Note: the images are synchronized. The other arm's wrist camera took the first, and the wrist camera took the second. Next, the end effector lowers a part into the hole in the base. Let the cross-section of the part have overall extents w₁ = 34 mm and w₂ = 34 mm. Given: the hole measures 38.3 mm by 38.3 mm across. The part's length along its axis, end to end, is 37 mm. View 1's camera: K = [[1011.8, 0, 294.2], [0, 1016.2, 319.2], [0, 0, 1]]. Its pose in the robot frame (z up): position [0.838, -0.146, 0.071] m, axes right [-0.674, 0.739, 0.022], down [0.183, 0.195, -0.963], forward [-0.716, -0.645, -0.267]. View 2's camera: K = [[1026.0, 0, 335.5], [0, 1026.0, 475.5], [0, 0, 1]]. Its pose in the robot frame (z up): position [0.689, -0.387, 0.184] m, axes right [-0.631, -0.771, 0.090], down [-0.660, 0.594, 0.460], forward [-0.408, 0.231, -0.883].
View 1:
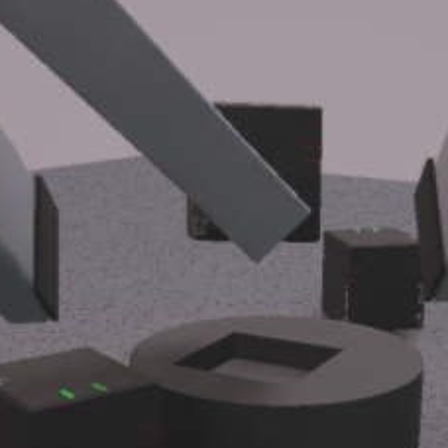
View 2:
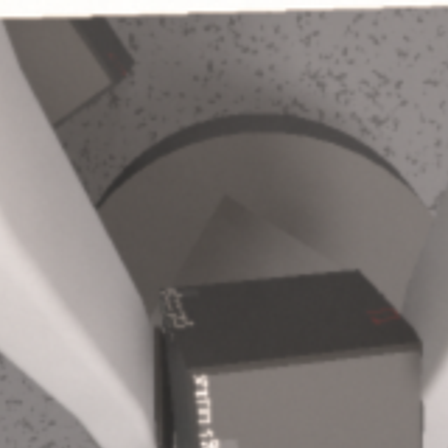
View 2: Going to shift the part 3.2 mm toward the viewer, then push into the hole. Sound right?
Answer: No. That move goes the wrong way. Swing the part's tail end 9 deg to the left, pivoting on its leading end. Twist it 35 deg clockwise, as seen from its tail end. Shift the part 3.2 mm away from the viewer. Then slide it straight in.
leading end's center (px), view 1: (250, 240)
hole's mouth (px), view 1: (260, 356)
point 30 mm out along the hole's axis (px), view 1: (261, 256)
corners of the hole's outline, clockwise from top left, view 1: (170, 364), (234, 331), (344, 349), (290, 385)
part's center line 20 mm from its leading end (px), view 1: (251, 169)
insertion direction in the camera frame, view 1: [-0.02, 0.96, 0.27]
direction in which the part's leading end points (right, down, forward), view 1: [-0.02, 0.99, 0.10]
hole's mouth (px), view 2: (257, 323)
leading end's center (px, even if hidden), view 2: (265, 370)
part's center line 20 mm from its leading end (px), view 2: (289, 418)
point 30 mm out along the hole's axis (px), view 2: (260, 377)
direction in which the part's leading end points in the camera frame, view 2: [-0.25, -0.46, 0.85]
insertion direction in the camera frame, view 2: [-0.09, -0.46, 0.88]
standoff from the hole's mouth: 34.6 mm
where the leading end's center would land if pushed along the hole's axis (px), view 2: (260, 308)
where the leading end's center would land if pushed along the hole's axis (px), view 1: (249, 356)
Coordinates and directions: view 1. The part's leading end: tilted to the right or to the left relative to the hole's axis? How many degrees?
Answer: 0 deg
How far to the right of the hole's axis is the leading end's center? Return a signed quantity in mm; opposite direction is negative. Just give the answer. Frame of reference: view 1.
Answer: -3.3
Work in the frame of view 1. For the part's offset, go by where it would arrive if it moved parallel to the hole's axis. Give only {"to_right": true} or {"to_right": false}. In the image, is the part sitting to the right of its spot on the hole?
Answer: {"to_right": false}
